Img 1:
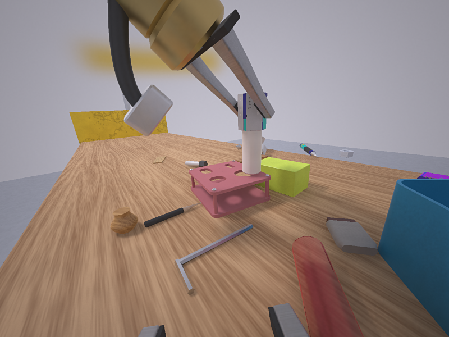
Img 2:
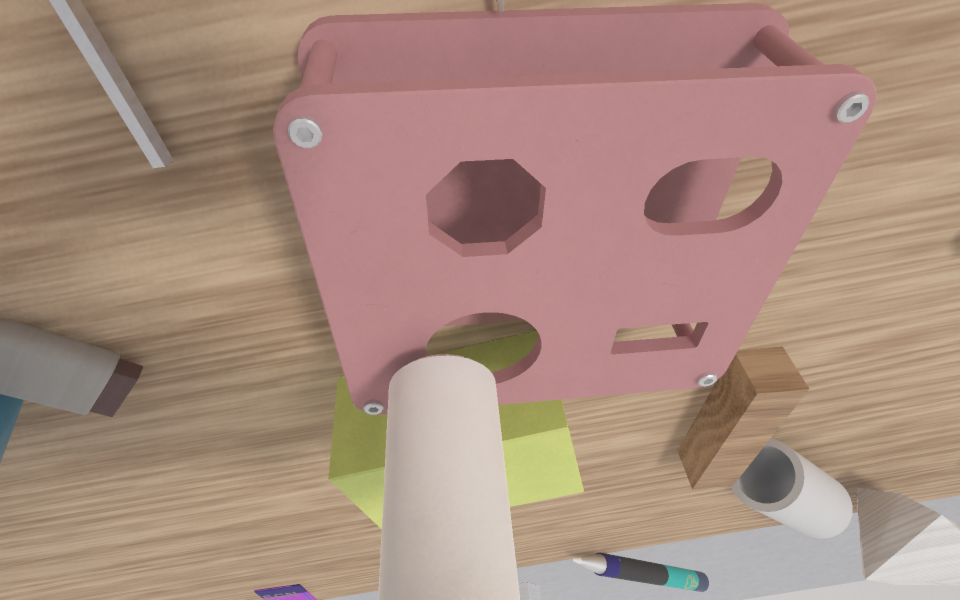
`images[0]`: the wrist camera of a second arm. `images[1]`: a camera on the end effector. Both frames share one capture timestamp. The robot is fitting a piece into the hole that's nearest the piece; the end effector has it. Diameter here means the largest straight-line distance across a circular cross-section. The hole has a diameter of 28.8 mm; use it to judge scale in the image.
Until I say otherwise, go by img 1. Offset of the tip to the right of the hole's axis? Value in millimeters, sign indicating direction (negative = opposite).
10.8

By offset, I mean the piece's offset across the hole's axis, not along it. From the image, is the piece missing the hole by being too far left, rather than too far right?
No

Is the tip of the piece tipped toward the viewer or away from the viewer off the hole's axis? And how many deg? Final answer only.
1 degree away

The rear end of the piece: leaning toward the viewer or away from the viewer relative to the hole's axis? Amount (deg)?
1 degree toward

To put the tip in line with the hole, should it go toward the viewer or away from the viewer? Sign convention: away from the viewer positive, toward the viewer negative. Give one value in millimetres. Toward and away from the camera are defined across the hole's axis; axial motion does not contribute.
5.3

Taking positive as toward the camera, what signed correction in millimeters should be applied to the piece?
-5.3 mm

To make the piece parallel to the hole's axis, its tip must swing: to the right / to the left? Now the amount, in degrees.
1 degree right
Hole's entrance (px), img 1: [243, 172]
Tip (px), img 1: [251, 171]
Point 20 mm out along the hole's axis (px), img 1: [243, 159]
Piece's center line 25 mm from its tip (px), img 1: [251, 154]
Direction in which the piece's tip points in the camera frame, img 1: [0.04, 0.94, 0.33]
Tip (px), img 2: [442, 381]
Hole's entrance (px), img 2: [483, 352]
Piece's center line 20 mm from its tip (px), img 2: [444, 456]
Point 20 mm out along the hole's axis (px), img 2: [493, 423]
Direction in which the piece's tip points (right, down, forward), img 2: [-0.07, -0.72, 0.69]
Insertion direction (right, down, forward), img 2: [-0.10, -0.72, 0.69]
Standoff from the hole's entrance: 3.6 mm
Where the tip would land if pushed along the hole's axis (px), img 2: [441, 370]
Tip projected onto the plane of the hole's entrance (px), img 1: [251, 174]

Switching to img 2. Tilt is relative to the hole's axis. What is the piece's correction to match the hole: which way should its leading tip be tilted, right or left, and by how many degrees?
Left, 2 degrees

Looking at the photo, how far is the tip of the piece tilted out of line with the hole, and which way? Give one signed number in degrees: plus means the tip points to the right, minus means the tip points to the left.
2°
